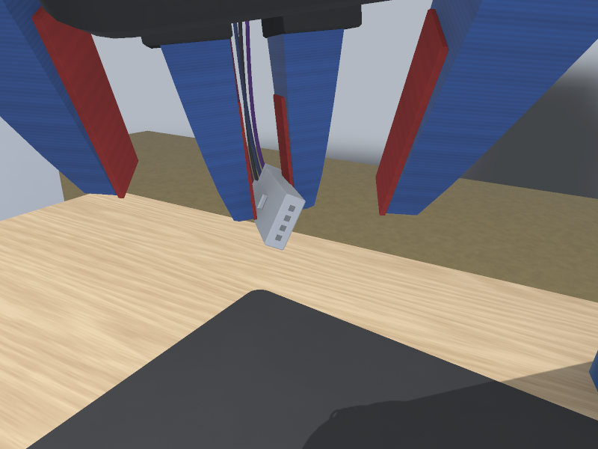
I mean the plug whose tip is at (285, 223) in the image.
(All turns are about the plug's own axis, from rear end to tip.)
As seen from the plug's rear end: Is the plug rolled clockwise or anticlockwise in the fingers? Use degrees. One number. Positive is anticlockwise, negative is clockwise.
30
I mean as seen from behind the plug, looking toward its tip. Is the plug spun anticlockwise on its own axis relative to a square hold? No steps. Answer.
yes
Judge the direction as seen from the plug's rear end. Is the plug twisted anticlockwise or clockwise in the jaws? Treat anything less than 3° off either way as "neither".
anticlockwise
